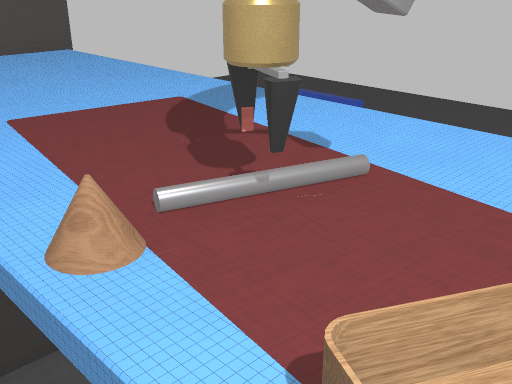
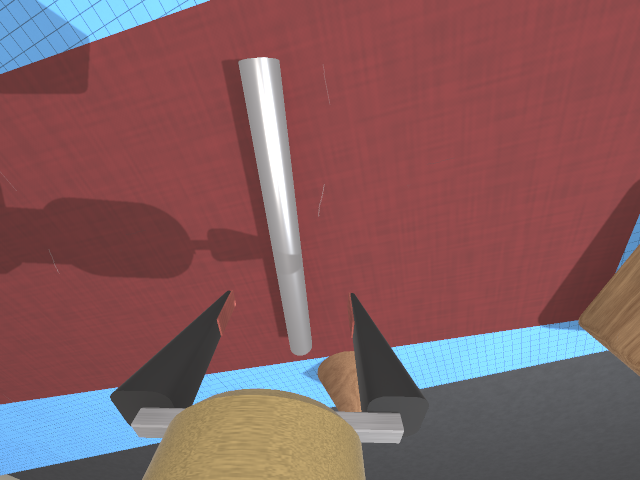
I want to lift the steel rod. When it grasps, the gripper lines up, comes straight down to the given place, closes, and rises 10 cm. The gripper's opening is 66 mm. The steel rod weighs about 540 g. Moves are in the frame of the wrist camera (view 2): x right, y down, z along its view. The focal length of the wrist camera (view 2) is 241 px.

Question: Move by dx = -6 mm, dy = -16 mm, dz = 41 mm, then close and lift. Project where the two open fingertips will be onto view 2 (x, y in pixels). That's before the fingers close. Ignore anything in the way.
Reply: [245, 262] and [333, 264]

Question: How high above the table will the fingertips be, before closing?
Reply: 8 mm

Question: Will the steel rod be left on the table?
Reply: No.
